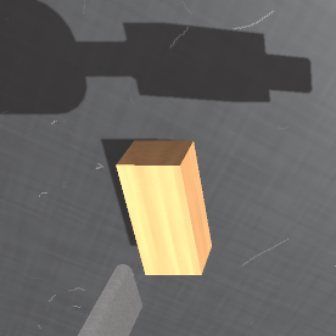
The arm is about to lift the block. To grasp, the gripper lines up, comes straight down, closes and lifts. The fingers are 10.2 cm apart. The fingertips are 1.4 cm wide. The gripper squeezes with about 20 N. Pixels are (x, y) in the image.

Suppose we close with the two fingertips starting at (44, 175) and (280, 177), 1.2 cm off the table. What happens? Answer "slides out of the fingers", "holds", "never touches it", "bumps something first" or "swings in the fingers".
holds
